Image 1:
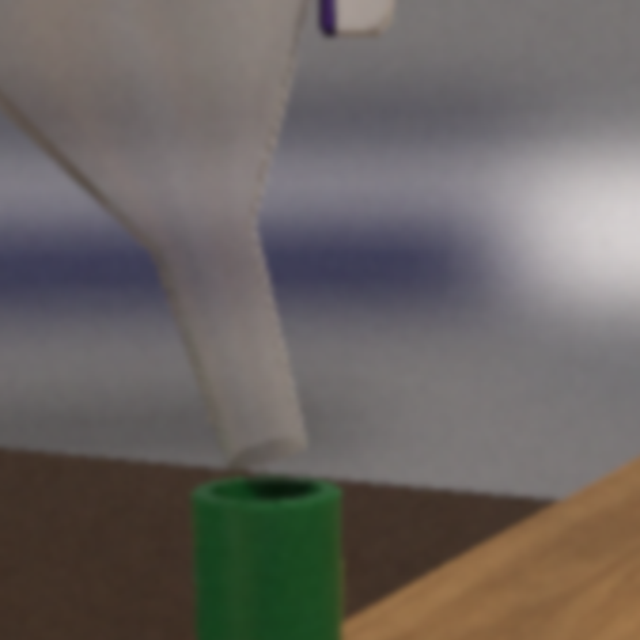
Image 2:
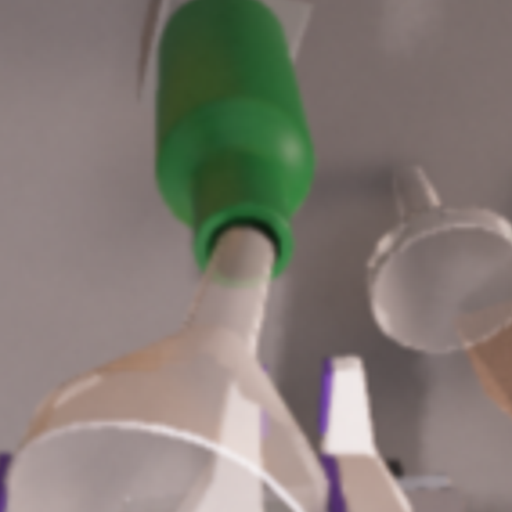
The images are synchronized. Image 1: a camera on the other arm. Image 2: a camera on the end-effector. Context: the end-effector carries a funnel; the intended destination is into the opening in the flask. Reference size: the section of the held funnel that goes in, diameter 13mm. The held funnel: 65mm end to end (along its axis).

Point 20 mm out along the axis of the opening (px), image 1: [262, 329]
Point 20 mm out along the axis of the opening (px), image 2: [250, 312]
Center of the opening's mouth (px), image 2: [243, 248]
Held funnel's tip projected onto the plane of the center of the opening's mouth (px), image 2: [243, 239]
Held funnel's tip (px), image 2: [245, 251]
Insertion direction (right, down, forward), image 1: [0.01, 0.97, 0.23]
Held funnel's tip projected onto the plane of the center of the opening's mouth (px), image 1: [268, 486]
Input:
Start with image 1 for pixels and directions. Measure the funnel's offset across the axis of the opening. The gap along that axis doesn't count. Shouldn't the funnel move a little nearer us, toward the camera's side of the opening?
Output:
Yes
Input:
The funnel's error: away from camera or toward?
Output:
Away from the camera.
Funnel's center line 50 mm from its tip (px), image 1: [148, 53]
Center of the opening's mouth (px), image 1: [266, 489]
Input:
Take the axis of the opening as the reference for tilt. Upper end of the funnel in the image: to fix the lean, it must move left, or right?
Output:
right
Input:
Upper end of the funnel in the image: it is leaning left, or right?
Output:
left
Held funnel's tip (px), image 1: [267, 454]
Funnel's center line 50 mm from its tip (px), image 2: [181, 454]
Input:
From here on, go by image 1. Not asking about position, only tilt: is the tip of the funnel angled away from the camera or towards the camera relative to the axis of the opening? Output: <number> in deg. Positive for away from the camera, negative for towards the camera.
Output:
2.5
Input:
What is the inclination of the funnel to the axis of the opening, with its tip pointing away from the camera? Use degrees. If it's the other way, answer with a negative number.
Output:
2.5
